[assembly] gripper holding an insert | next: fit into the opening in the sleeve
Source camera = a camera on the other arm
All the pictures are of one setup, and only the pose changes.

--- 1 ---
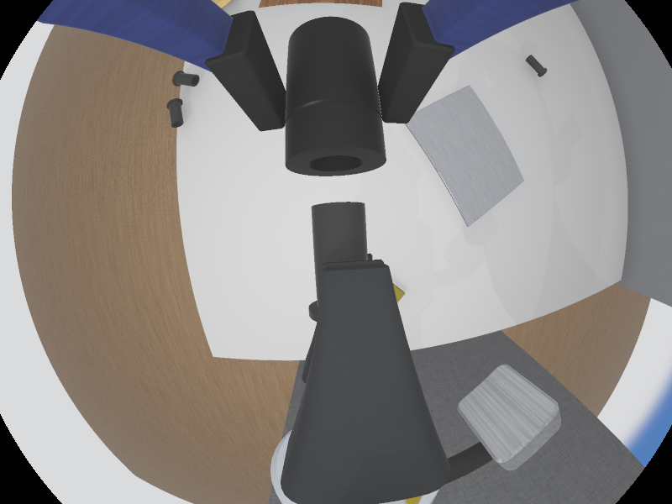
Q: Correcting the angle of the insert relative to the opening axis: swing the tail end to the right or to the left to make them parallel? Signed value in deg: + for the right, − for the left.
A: 0
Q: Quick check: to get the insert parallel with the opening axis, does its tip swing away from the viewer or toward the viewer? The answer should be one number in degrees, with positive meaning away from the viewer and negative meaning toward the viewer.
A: 0
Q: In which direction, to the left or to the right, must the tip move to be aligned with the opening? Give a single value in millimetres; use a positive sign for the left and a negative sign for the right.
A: 0.0

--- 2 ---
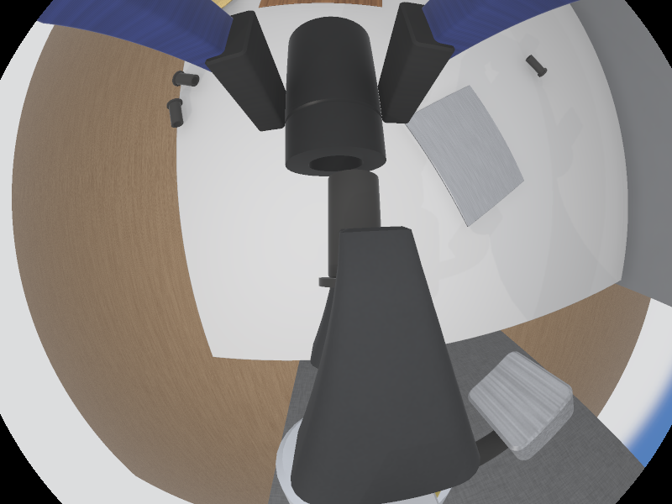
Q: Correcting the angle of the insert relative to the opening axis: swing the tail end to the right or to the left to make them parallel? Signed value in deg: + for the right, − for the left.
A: 2
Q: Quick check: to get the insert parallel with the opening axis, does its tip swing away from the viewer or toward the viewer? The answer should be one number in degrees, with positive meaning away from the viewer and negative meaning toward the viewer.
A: -9
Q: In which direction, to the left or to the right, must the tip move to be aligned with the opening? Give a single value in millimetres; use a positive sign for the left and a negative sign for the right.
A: 4.4

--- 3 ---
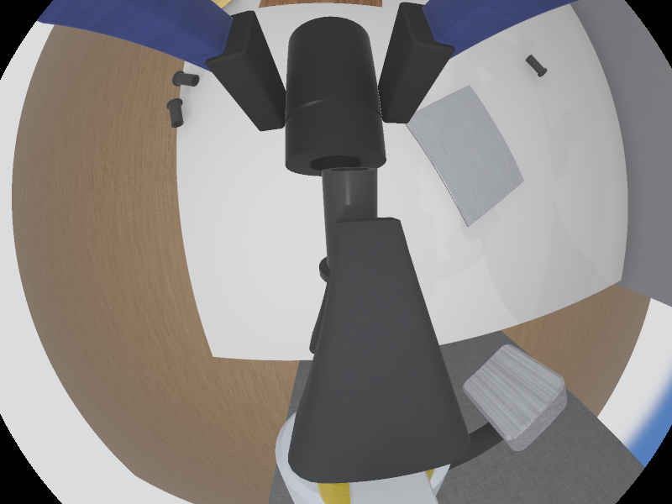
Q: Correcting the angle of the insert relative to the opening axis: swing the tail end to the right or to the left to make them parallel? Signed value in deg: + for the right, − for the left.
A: 1
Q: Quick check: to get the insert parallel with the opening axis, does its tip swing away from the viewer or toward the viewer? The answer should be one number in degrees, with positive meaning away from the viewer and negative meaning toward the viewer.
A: 20
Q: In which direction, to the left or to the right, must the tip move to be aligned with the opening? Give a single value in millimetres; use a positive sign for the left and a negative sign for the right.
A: 3.4

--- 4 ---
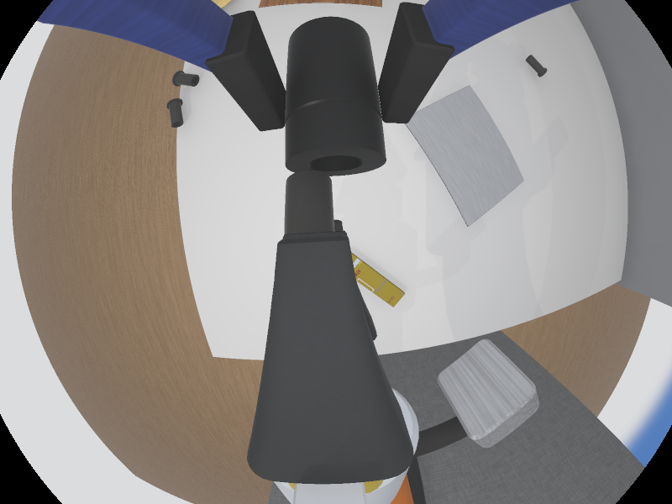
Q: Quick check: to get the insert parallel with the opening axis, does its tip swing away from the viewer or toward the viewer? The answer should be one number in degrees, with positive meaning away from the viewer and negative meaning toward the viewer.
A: -20
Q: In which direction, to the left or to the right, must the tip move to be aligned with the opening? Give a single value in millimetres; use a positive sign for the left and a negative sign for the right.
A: -7.7

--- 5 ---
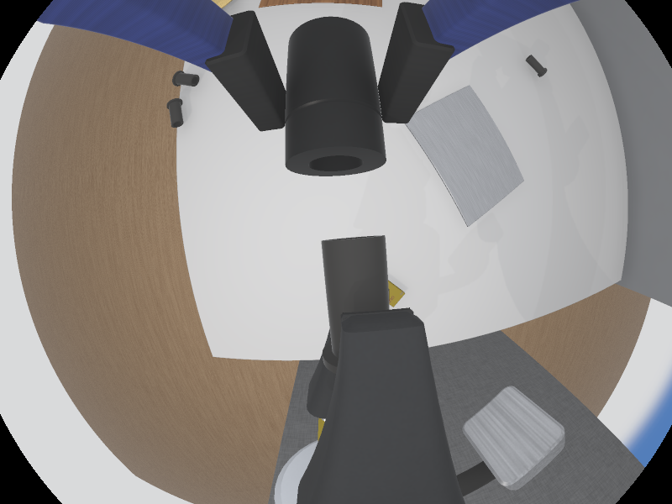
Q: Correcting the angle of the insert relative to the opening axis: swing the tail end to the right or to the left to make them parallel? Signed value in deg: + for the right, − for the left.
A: -2
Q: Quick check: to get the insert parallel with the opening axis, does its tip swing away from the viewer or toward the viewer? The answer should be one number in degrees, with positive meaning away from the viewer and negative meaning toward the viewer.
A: 0
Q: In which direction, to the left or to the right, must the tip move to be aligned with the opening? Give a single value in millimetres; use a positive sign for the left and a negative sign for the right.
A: 3.1

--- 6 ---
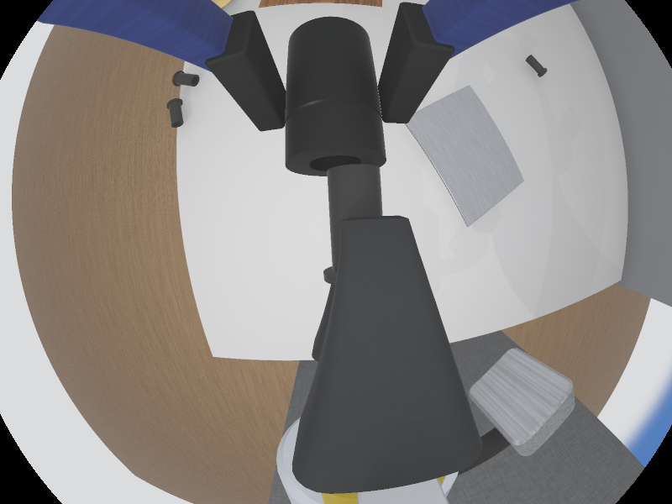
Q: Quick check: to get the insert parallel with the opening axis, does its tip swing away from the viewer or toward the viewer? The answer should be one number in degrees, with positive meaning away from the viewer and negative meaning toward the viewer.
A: 3
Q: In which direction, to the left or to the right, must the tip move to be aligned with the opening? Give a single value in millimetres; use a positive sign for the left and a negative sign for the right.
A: 4.5

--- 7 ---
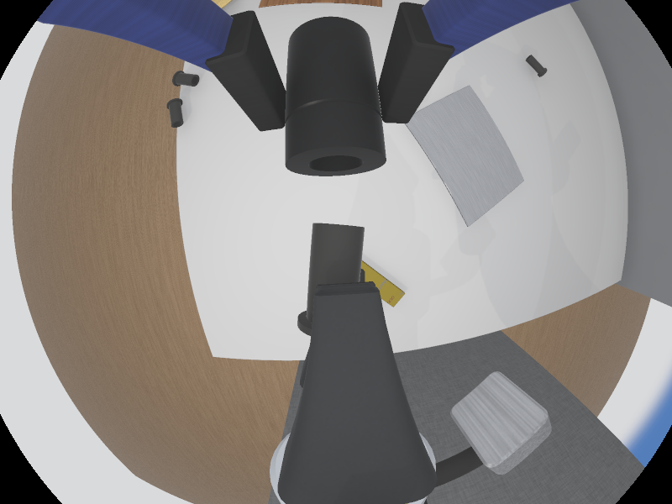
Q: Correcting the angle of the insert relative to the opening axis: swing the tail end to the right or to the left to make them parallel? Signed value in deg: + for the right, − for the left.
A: 8
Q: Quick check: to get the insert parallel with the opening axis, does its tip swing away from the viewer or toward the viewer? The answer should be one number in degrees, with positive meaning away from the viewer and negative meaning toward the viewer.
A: 0
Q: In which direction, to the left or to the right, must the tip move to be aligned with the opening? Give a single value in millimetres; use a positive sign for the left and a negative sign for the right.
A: -0.1

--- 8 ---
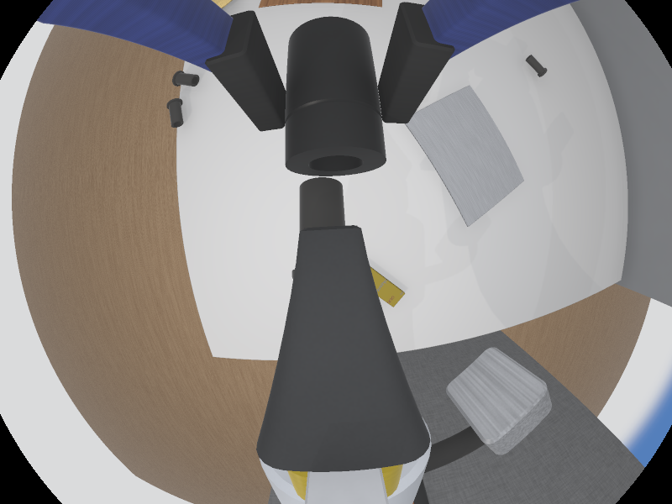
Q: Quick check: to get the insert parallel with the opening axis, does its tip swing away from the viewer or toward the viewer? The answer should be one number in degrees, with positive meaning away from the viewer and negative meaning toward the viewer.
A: -16
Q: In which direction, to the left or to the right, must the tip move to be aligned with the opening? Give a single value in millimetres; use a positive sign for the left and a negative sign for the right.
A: -4.5
